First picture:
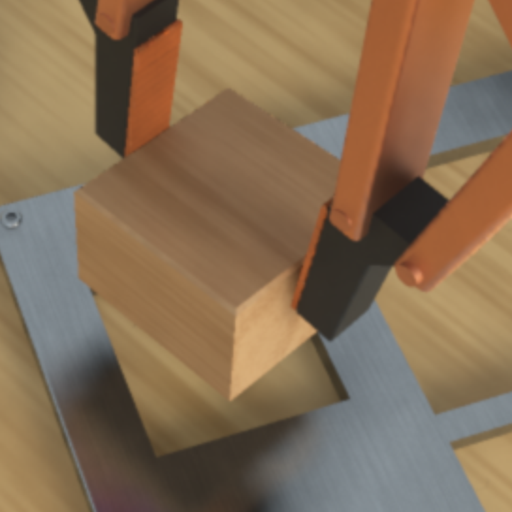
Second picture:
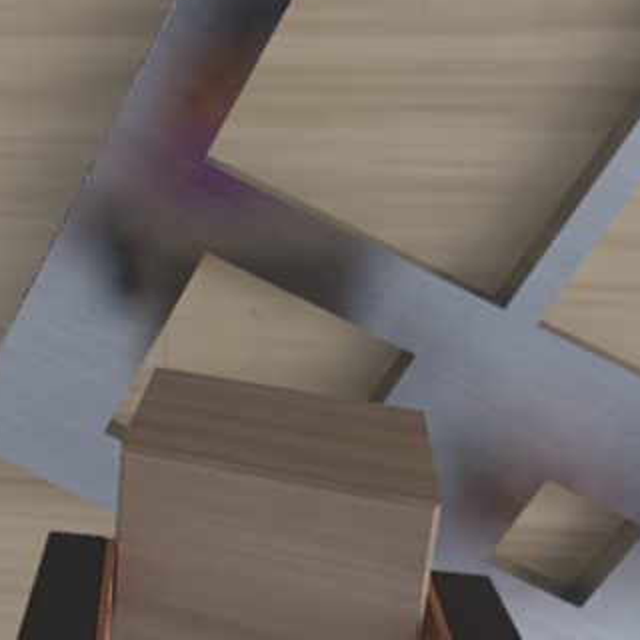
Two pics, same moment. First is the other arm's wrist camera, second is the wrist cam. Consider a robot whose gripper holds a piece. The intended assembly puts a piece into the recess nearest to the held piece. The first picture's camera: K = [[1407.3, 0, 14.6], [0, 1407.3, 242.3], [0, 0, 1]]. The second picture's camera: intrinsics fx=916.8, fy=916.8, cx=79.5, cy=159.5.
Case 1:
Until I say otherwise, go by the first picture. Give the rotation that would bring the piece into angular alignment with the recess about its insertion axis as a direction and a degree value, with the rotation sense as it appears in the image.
clockwise 23.5 deg

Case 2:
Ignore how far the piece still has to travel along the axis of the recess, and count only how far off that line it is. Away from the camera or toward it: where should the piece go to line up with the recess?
Away from it

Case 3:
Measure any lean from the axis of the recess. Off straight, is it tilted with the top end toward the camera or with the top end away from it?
Top away

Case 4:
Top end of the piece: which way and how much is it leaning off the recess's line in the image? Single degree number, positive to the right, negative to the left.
-5.8°

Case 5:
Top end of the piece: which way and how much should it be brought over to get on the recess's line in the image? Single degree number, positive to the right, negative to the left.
5.8°
